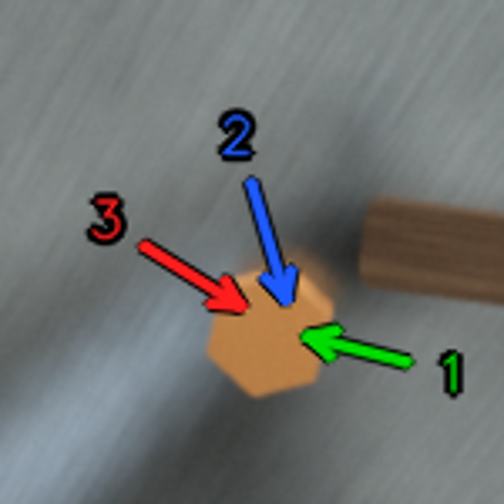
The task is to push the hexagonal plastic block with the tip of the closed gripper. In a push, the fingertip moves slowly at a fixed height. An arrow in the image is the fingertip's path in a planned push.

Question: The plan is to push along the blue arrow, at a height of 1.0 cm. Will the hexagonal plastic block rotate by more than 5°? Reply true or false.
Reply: true
